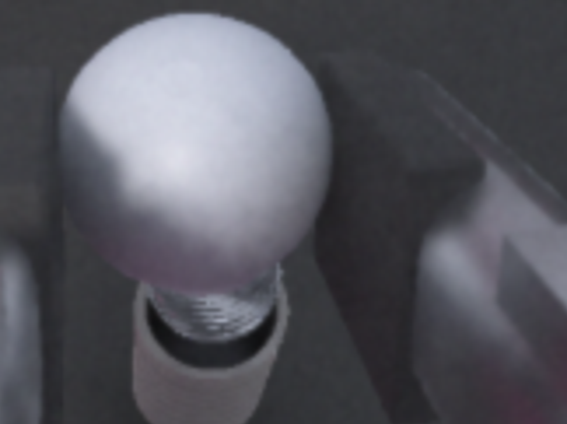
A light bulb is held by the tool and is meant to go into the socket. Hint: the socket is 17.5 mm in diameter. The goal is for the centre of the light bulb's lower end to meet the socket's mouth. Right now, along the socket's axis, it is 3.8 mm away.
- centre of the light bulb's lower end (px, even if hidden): (214, 282)
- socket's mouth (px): (211, 307)
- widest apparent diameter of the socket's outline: 134 px
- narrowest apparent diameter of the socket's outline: 122 px
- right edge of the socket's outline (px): (278, 318)
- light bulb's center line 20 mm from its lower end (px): (204, 216)
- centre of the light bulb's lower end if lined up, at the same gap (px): (214, 296)
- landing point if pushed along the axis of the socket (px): (212, 294)
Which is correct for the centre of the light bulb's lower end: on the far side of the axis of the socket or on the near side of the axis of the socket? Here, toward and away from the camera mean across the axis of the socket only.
far side
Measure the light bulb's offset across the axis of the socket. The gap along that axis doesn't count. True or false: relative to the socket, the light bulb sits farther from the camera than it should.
True
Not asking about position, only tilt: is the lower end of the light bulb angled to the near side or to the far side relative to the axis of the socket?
far side
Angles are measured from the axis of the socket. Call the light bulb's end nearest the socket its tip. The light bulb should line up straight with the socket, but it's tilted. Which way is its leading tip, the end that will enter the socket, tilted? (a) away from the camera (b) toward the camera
a
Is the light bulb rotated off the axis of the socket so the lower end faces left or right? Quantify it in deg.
7.1 degrees right
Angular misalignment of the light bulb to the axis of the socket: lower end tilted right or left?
right
